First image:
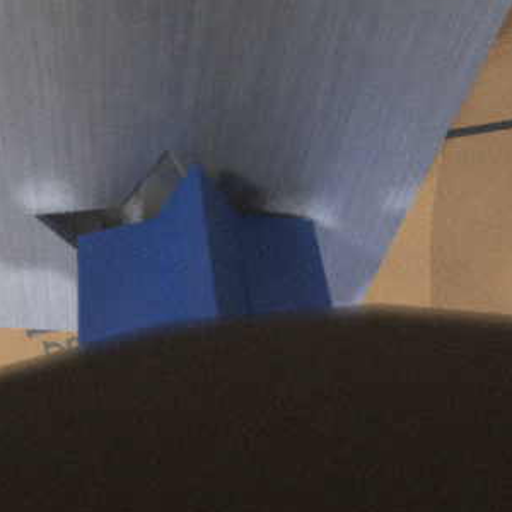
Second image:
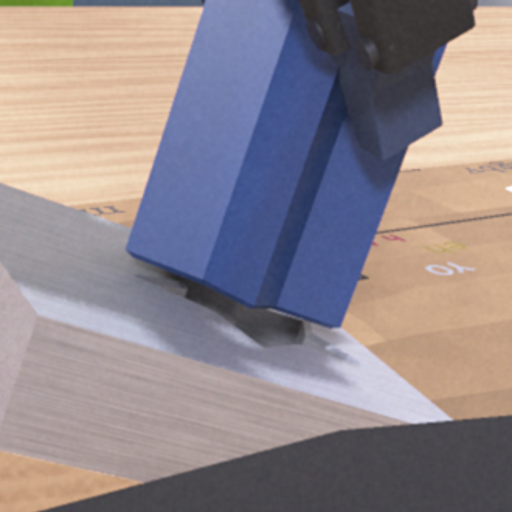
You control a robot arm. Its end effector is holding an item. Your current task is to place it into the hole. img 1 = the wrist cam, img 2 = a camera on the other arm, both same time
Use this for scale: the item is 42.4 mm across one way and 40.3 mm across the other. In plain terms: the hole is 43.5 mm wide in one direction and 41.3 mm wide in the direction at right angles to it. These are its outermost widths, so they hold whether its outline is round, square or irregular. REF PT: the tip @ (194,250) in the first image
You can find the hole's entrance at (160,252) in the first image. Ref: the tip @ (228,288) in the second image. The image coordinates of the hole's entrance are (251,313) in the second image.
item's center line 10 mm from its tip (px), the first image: (199,292)
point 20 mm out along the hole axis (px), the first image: (158,337)
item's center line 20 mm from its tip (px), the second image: (264,183)
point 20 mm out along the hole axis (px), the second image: (292,210)
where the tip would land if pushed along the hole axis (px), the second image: (224,297)
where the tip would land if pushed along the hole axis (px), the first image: (194,243)
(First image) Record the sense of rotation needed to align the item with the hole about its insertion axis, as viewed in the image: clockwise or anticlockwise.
clockwise
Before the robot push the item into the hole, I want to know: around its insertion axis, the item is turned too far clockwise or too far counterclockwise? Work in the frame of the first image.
Too far counterclockwise
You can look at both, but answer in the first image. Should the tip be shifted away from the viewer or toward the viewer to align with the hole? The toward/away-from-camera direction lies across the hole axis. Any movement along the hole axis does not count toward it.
away
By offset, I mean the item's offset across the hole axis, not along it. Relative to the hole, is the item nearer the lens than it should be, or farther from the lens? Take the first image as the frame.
Nearer
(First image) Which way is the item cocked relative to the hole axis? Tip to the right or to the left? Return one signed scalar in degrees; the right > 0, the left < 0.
-5
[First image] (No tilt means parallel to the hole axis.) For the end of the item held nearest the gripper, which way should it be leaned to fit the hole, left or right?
left
